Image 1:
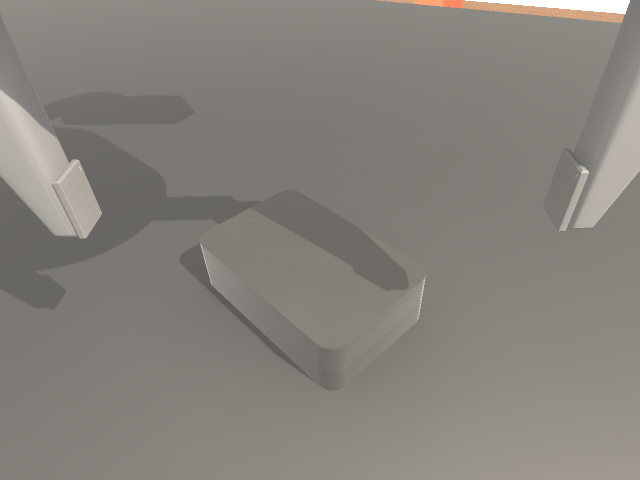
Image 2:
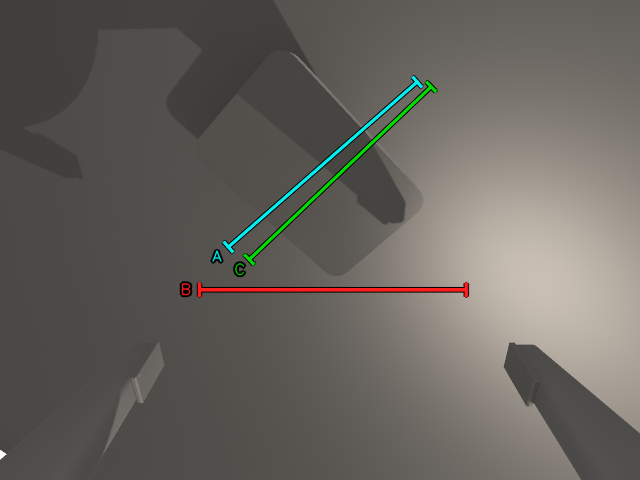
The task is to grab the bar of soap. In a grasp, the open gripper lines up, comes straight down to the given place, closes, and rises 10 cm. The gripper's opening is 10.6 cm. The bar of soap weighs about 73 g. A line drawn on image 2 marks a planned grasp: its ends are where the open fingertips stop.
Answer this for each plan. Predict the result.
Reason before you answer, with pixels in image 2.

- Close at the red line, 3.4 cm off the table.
Open fingertips: (199, 289) and (466, 289)
Way in: clear.
Between the pads: nothing. They close 1.1 cm short of it.
Answer: The fingers miss it, and close on air.
